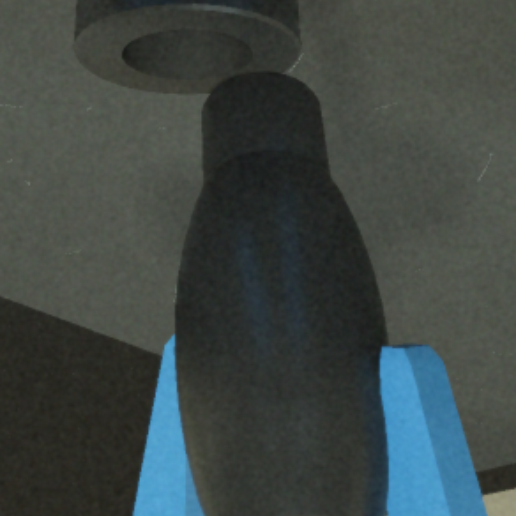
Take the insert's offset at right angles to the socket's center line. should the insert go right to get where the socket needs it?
no

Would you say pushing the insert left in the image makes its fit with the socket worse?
No

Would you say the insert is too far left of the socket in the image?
No

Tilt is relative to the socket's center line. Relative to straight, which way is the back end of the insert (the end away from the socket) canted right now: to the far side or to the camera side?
Camera side

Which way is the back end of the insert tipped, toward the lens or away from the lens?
Toward the lens

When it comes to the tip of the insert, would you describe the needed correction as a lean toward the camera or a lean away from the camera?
Toward

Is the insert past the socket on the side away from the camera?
Yes

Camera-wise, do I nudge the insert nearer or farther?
nearer
